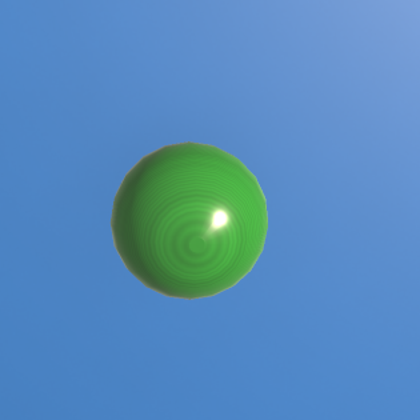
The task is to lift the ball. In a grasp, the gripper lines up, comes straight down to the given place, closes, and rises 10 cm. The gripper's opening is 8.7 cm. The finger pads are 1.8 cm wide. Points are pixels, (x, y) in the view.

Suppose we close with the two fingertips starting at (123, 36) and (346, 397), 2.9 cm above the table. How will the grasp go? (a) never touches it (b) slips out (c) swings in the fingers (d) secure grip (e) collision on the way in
b
